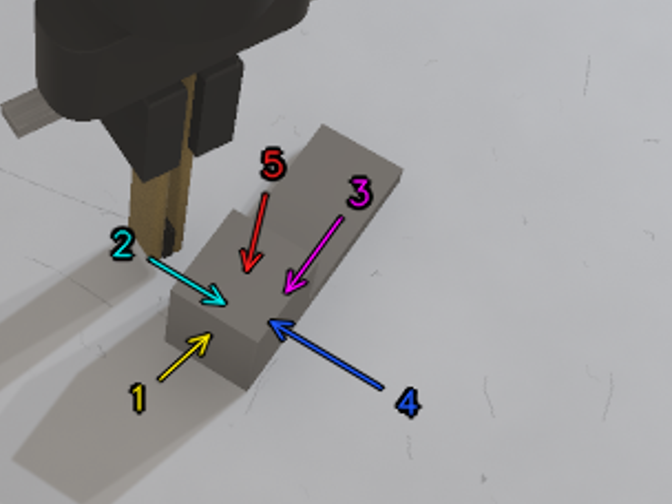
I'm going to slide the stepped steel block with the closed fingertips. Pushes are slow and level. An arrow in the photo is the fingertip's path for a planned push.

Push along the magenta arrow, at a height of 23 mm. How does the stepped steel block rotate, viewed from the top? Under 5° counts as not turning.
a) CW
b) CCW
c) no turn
a
